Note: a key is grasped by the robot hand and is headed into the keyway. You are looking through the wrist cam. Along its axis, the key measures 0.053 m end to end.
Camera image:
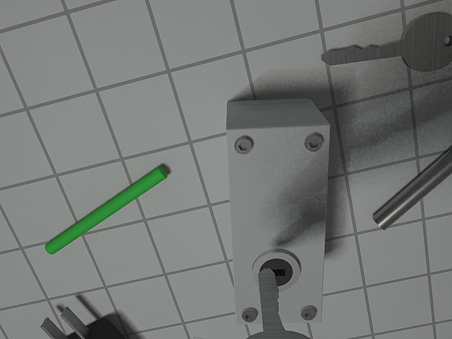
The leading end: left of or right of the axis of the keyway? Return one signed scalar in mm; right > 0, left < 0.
-3.1
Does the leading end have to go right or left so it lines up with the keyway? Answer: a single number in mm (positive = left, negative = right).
-3.1
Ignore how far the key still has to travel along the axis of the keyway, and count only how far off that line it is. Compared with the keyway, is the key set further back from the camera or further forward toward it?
Further forward
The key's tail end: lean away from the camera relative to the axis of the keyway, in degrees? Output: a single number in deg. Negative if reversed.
-3
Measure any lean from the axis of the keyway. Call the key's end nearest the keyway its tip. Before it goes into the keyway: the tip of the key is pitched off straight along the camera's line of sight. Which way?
Away from the lens
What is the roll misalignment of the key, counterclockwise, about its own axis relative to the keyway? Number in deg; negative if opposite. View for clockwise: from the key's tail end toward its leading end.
0
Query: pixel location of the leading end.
[267, 271]
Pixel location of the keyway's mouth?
[276, 272]
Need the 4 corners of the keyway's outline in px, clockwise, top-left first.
[266, 269], [285, 269], [285, 275], [266, 276]
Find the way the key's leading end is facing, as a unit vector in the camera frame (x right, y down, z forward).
[0.02, -0.32, 0.95]
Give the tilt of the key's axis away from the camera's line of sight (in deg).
33°
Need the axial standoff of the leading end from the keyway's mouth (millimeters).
11.7 mm
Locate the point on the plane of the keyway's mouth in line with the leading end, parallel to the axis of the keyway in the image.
[264, 252]
